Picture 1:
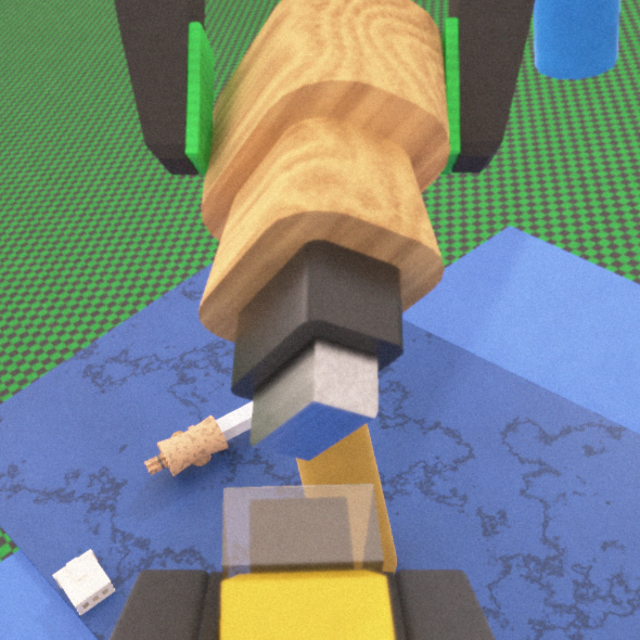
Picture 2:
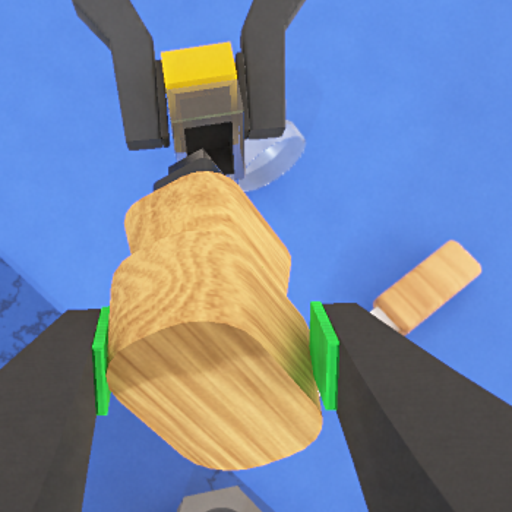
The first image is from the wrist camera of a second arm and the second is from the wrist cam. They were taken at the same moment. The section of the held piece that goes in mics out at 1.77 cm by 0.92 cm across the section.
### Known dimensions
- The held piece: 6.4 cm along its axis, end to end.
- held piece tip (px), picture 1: (311, 433)
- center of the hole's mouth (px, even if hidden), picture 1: (296, 544)
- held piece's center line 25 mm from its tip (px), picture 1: (316, 274)
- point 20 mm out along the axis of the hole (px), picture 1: (289, 417)
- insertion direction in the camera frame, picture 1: [0.05, 0.68, -0.73]
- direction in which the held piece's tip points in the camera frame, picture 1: [-0.03, 0.84, -0.54]
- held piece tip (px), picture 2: (206, 181)
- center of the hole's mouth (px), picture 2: (210, 152)
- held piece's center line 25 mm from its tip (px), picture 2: (210, 256)
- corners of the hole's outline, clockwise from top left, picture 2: (184, 128), (232, 121), (234, 173), (190, 180)
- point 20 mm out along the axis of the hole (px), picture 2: (221, 219)
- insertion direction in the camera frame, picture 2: [-0.11, -0.87, 0.48]
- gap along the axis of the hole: 12.8 mm
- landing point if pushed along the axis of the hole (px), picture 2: (199, 138)
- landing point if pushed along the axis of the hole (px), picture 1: (317, 518)

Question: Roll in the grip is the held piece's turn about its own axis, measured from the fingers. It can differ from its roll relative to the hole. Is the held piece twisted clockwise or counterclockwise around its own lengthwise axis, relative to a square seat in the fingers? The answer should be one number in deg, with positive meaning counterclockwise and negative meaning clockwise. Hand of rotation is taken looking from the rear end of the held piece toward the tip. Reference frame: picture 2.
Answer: 32

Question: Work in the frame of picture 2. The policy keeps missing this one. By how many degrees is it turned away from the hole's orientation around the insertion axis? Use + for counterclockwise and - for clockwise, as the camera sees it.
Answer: 27°

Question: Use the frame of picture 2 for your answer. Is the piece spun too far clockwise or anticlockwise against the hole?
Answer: anticlockwise

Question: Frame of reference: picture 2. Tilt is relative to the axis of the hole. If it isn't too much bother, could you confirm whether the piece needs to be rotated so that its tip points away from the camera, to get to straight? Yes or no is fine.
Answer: No

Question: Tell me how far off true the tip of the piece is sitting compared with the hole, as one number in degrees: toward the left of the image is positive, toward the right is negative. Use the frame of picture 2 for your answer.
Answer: -4°

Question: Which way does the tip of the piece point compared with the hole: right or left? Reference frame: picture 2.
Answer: Right

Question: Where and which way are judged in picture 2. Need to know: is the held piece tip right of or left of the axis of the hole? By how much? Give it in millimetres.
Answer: left, 2.1 mm

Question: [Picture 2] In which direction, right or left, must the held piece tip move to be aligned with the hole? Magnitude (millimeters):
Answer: right, 2.1 mm

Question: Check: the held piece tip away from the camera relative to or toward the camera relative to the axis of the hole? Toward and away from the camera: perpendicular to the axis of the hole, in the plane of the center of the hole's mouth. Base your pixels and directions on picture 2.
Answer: toward

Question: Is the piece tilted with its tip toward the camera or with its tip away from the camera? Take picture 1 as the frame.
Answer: It's tilted 14° with its tip away from the camera.

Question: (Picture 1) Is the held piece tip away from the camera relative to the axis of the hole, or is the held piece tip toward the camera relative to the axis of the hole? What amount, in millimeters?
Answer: toward, 5.4 mm

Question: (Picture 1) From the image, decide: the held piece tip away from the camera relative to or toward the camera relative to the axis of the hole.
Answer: toward

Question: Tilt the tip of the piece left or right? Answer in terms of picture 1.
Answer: Right

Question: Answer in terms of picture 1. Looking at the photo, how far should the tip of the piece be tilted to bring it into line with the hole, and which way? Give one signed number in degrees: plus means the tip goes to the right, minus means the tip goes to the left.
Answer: 5°
